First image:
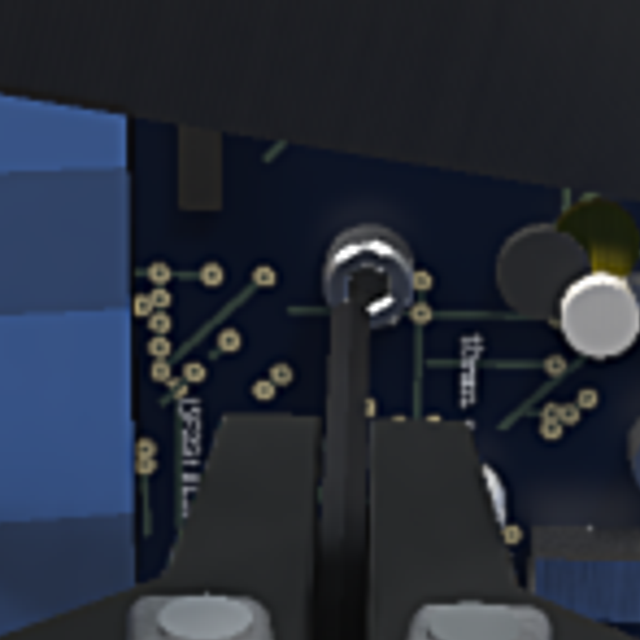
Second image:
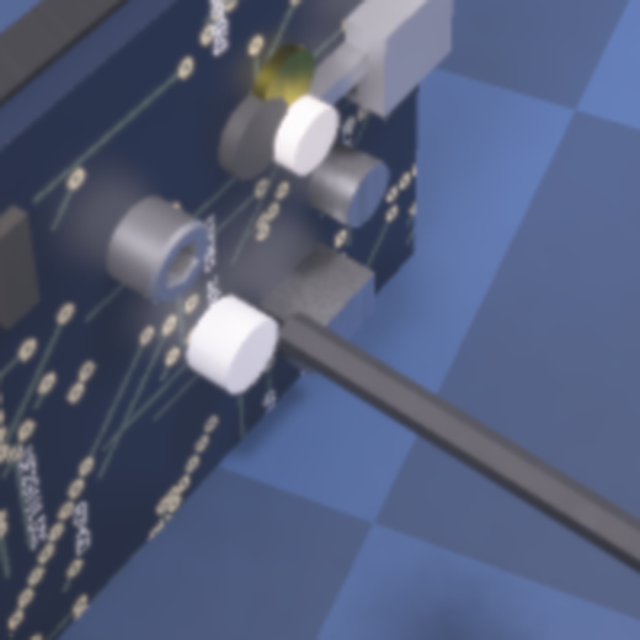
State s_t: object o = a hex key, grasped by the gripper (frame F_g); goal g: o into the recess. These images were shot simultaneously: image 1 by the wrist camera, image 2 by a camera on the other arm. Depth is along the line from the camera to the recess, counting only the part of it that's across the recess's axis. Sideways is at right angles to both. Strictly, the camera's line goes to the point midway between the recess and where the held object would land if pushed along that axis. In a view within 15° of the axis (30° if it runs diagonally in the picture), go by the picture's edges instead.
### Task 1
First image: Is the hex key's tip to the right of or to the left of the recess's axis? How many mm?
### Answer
1.4 mm left
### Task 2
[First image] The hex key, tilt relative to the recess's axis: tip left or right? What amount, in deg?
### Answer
0.1° right
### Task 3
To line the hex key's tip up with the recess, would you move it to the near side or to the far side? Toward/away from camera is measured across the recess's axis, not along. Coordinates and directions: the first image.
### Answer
Far side
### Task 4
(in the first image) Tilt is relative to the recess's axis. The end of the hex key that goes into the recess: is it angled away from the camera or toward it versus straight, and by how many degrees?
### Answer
Toward the camera, 1.8°
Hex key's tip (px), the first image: (350, 316)
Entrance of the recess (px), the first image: (369, 288)
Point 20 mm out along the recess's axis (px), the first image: (368, 382)
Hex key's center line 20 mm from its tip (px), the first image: (346, 429)
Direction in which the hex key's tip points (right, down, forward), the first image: [0.00, -0.45, 0.89]
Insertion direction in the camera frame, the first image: [0.00, -0.42, 0.91]
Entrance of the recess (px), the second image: (183, 264)
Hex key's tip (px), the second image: (286, 328)
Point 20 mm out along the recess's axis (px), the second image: (381, 381)
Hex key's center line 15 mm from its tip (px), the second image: (444, 425)
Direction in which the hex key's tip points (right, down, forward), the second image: [-0.81, -0.41, 0.42]
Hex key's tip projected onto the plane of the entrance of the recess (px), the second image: (170, 259)
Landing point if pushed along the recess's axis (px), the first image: (352, 264)
